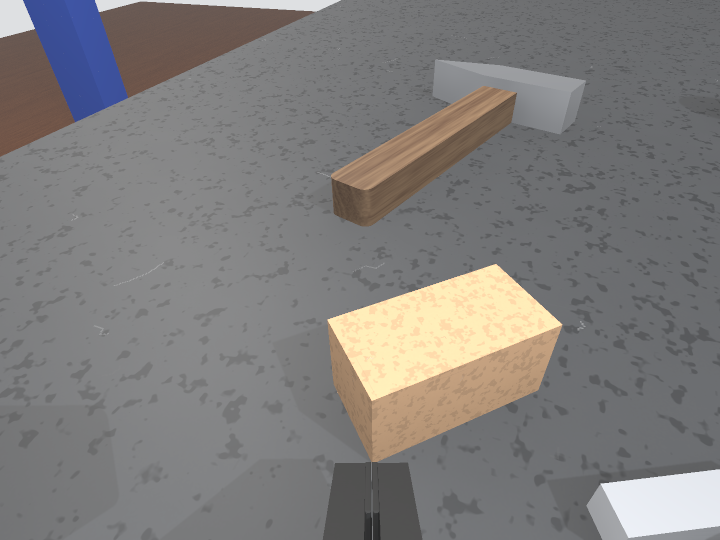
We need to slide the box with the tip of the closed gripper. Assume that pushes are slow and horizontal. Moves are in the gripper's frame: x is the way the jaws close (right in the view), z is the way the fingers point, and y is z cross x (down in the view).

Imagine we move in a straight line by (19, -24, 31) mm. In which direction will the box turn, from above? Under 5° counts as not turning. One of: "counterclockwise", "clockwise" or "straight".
clockwise

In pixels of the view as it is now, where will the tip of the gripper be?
(433, 368)
